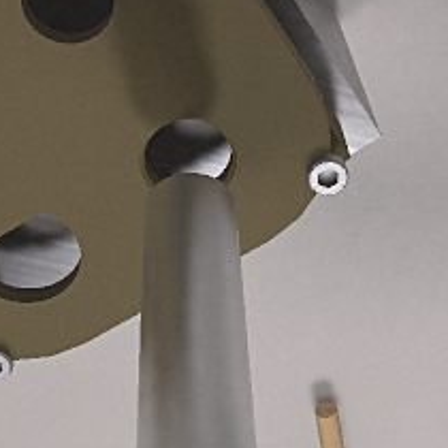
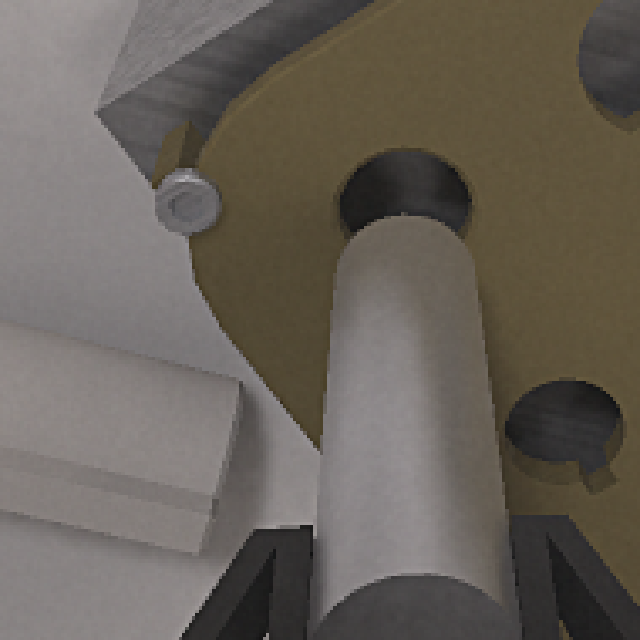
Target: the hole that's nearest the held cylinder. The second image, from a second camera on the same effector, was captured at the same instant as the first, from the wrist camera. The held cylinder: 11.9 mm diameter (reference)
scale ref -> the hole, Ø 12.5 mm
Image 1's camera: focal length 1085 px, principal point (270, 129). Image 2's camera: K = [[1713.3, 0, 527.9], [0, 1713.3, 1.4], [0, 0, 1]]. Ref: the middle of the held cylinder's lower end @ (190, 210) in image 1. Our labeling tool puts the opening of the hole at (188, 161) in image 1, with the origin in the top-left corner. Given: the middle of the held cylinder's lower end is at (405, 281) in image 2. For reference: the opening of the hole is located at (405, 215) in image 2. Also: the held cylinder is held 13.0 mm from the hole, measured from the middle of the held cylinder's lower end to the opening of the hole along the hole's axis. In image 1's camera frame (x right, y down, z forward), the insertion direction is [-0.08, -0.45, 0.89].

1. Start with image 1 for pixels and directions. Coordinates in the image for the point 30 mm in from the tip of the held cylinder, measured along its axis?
(194, 382)
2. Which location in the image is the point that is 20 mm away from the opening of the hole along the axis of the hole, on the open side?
(189, 238)
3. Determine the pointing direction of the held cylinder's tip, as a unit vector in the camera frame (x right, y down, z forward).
[-0.08, -0.55, 0.83]
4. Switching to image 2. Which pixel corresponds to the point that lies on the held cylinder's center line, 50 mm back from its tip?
(413, 614)
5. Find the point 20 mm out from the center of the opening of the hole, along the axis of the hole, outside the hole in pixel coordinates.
(408, 323)
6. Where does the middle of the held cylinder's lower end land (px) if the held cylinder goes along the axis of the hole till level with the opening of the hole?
(404, 213)
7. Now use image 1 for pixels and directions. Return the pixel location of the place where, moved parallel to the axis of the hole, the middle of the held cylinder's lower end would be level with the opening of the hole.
(189, 162)
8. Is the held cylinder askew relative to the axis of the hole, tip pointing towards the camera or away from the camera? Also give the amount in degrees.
towards, 6°
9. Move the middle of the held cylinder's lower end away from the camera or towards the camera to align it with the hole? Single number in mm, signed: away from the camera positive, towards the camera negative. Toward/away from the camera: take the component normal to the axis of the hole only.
0
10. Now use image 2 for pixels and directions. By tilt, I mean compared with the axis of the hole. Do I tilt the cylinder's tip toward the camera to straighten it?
Yes.
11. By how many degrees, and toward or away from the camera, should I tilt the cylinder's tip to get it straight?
6 degrees, toward the camera.
